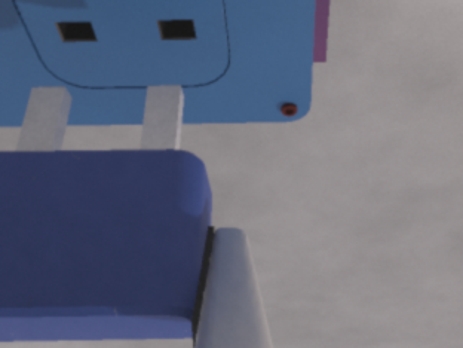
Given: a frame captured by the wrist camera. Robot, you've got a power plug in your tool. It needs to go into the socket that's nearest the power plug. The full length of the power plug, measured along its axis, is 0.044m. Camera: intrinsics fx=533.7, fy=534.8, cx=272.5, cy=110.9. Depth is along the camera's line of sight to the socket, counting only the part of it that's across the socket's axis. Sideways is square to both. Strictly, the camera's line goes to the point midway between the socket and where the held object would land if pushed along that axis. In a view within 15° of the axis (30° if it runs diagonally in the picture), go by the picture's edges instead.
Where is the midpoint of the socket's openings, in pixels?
[126, 31]

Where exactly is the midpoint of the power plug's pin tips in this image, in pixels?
[109, 90]

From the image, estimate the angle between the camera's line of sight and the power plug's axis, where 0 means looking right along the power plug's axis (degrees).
58°

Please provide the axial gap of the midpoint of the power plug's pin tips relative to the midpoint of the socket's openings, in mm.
18 mm

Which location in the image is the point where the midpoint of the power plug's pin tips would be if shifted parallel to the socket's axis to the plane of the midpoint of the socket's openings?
[126, 31]

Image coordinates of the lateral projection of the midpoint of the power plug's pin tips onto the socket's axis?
[109, 89]

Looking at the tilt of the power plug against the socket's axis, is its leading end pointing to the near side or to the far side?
Near side

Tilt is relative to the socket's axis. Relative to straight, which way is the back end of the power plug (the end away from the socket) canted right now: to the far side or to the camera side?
Far side

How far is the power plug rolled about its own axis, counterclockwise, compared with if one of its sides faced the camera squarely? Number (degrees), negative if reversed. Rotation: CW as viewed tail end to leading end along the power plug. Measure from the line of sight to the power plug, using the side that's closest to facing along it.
20

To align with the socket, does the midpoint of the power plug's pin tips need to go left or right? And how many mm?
0 mm

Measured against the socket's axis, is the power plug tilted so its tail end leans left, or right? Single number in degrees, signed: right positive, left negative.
5

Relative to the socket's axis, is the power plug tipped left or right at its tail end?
Right

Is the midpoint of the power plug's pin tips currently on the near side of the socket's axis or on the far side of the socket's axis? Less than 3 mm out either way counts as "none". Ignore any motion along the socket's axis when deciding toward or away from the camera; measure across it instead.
none
